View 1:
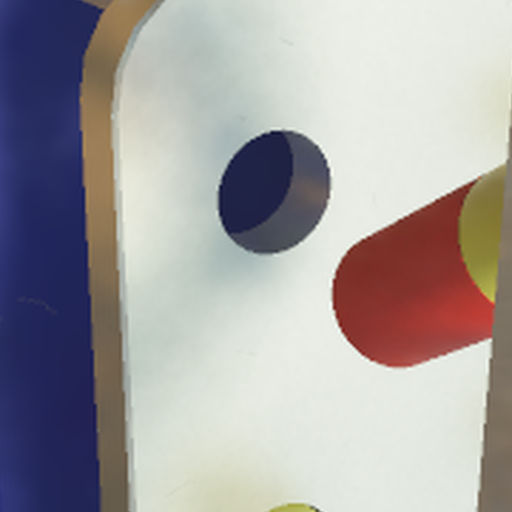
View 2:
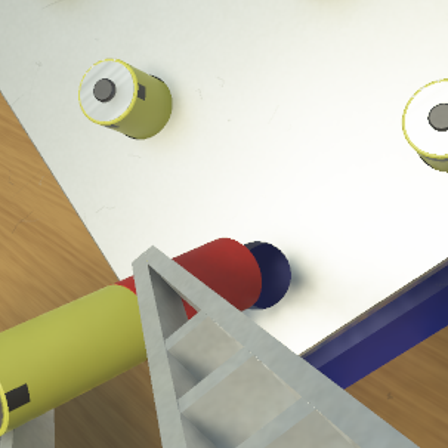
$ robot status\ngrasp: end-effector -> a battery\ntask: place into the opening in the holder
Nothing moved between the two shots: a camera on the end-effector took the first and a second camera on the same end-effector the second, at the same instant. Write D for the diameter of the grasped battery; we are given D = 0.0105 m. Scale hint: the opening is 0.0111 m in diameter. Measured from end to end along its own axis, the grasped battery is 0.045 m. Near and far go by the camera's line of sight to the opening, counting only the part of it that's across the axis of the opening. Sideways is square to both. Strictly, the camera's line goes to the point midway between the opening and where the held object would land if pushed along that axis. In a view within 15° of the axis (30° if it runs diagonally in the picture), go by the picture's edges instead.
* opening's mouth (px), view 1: (275, 192)
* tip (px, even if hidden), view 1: (393, 300)
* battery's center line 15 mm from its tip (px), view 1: (486, 259)
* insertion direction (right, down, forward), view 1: [-0.58, -0.23, 0.78]
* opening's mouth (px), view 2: (256, 275)
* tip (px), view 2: (232, 273)
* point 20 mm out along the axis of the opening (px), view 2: (214, 273)
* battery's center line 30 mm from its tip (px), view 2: (70, 350)
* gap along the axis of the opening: 21.8 mm
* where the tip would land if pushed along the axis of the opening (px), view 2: (276, 275)
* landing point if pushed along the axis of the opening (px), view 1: (256, 224)

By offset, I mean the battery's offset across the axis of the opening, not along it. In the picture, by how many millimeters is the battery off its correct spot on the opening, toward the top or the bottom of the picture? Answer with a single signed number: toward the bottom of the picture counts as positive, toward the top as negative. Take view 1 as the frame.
+3.2 mm

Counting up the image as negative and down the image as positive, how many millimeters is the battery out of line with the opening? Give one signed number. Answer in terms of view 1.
+3.2 mm

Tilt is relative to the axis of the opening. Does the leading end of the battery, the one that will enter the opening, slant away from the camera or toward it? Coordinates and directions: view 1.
away

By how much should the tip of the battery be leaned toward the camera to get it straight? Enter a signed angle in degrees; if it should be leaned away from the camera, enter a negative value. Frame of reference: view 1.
20°
